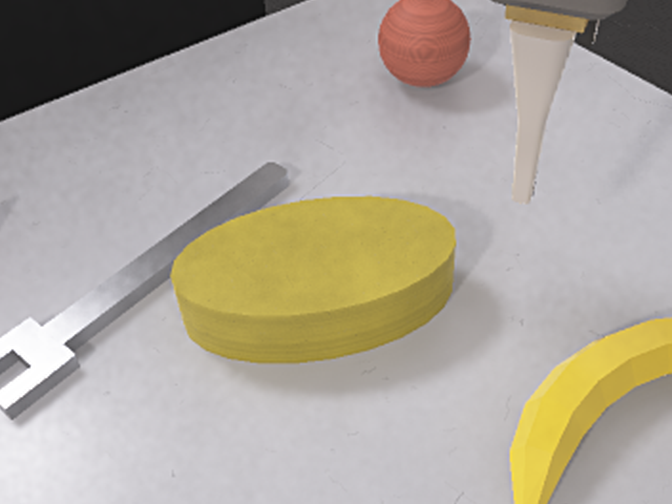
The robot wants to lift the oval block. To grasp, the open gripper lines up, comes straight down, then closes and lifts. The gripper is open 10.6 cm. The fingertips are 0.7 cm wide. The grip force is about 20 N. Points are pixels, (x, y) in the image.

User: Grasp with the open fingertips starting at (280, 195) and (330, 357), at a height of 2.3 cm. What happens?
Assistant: It's held firmly, and lifts cleanly.
